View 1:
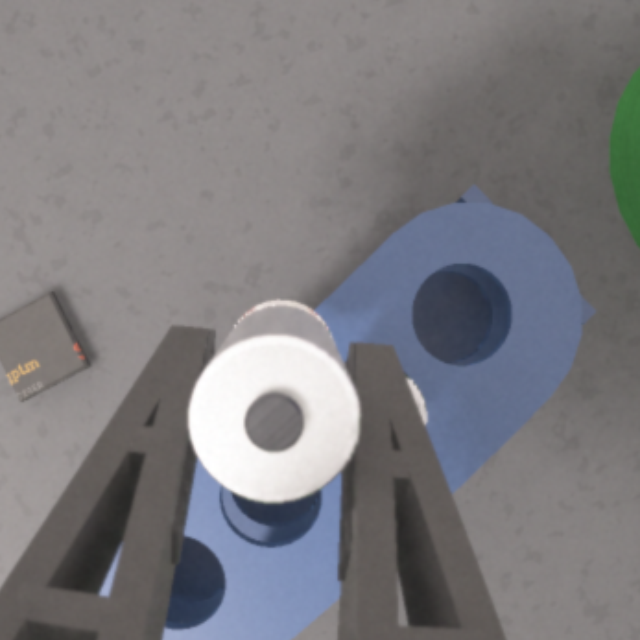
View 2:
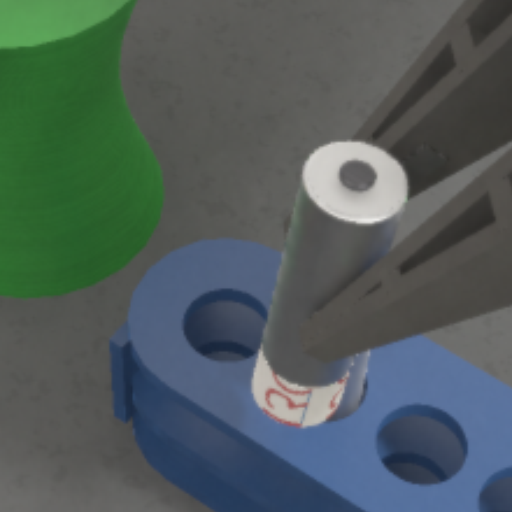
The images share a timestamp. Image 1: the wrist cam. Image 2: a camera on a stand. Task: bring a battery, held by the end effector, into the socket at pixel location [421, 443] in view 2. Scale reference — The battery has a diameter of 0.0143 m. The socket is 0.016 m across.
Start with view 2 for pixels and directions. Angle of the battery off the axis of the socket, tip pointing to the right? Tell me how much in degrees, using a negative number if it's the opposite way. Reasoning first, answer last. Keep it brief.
Tip at [296, 390]
50 mm back along its center line: [356, 178]
If it were straight, that would be at [323, 189]
The difference has a component of 29.6 px to the right
At about 7.6 px/mm, that's 29.6 / 7.6 = 3.9 mm
Its rear end leans asin(3.9 / 50) = 4° that way, so its tip points to the left
So: -4

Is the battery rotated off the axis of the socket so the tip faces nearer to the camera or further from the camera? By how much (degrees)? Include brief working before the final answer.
Tip at [296, 390]
50 mm back along its center line: [356, 178]
If it were straight, that would be at [323, 189]
The difference has a component of 18.5 px further from the camera
At about 5.87 px/mm, that's 18.5 / 5.87 = 3.2 mm
Its rear end leans asin(3.2 / 50) = 4° that way, so its tip points nearer to the camera
So: Nearer, 4°

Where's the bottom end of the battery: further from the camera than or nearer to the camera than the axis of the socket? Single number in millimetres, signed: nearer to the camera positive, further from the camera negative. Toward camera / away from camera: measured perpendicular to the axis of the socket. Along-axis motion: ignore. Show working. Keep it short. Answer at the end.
Tip at [296, 390], socket at [421, 443]
Gap along the axis ≈ 20.3 mm
Pushed straight in, it lands at [287, 452]
Its miss has a component of 36.8 px nearer to the camera
Scale that way ≈ 5.05 px/mm
Offset = 36.8 / 5.05 = 7.3 mm
So: +7.3

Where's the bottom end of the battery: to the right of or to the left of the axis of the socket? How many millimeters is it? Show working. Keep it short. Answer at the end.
Tip at [296, 390], socket at [421, 443]
Gap along the axis ≈ 20.3 mm
Pushed straight in, it lands at [287, 452]
Its miss has a component of 129.2 px to the left
Scale that way ≈ 5.86 px/mm
Offset = 129.2 / 5.86 = 22.0 mm
So: Left, 22.0 mm
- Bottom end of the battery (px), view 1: [280, 352]
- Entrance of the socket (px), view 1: [270, 498]
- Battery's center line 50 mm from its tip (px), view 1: [274, 421]
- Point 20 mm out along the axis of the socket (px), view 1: [263, 522]
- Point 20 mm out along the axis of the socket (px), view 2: [439, 382]
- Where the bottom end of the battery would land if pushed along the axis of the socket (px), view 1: [285, 350]
